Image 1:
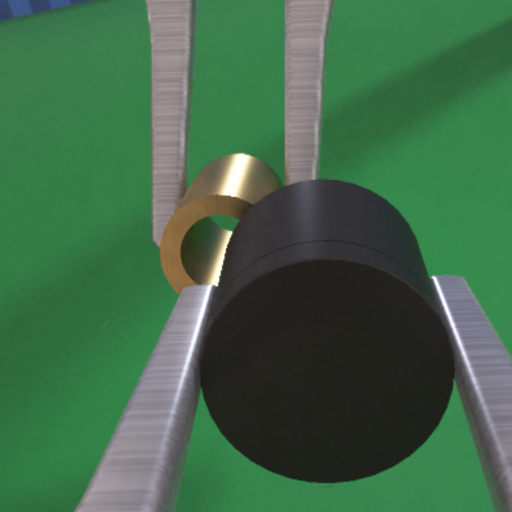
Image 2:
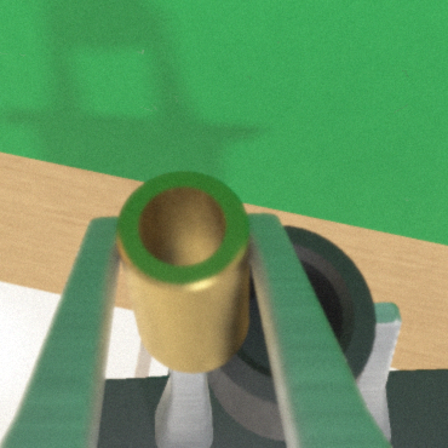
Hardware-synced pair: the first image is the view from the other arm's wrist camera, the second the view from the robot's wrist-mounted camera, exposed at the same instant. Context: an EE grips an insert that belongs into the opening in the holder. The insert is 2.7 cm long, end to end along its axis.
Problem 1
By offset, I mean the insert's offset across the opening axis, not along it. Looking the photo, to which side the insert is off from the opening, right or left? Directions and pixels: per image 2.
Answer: Left

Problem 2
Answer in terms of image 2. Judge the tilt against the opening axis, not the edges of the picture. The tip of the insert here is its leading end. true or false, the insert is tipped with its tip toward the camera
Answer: true

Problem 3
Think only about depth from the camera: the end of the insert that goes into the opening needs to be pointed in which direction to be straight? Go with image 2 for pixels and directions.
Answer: Away from the camera

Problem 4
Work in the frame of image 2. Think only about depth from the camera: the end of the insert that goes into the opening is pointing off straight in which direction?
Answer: Toward the camera

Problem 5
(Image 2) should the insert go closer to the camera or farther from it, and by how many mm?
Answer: farther from the camera, 3 mm

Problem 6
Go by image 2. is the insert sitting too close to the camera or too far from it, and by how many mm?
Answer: too close to the camera, 3 mm

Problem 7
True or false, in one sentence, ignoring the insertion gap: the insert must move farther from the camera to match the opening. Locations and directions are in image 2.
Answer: True, it must move farther from the camera.
